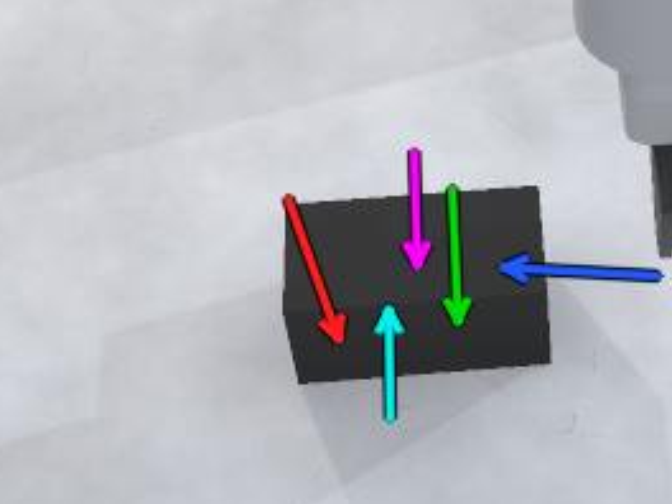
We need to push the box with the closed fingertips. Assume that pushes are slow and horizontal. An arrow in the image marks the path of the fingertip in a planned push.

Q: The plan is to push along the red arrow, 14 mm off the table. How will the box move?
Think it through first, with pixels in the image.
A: The push goes from [288, 199] to [338, 339].
In the image, it goes mostly down.
The center of mass is at [419, 284]. Projected to the push's height, it's at [420, 294].
The push's line passes left of the center of mass.
Pushing down, left of the center of mass, turns it counterclockwise.
Answer: It slides, and turns counterclockwise by about 50° (seen from above).
